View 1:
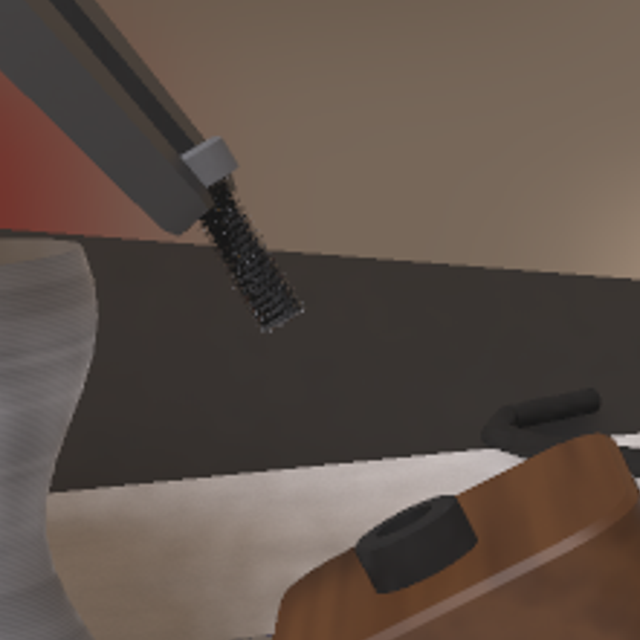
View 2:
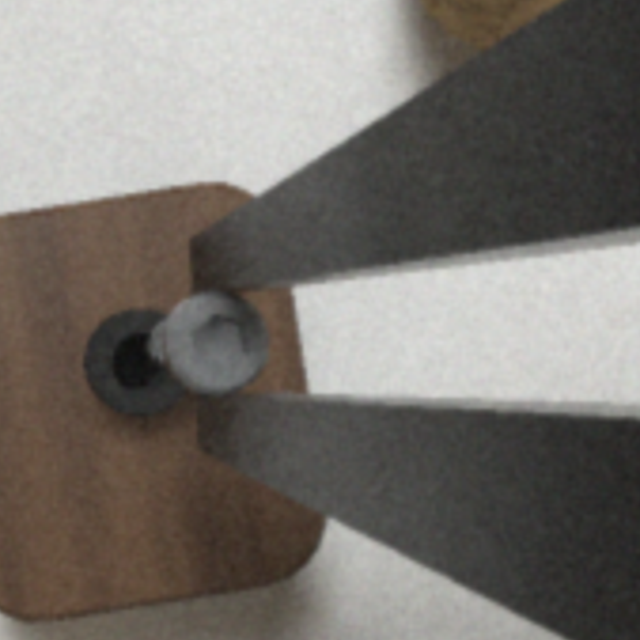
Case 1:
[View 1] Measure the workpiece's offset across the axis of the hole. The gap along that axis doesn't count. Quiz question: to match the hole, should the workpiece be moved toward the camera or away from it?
Away from it
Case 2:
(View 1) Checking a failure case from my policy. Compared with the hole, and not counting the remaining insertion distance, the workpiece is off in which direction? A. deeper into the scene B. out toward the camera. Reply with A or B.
B
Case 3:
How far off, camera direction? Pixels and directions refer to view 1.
1.6 mm too close to the camera.
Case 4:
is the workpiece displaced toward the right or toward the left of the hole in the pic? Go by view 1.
toward the left
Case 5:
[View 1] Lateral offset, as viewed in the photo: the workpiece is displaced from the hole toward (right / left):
Left
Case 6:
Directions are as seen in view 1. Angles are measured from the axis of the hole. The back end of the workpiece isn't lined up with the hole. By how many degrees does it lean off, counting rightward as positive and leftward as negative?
-3°
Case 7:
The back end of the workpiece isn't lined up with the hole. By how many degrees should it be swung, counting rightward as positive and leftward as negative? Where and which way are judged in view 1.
+3°
